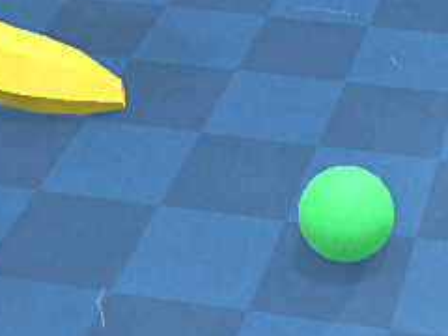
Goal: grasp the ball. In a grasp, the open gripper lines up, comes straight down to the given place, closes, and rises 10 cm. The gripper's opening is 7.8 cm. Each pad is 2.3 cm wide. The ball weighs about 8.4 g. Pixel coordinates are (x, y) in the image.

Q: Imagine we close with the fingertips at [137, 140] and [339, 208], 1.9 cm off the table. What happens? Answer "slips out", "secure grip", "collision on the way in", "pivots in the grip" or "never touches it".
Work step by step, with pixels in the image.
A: Way in: a finger hits the ball at [349, 177].
Answer: collision on the way in
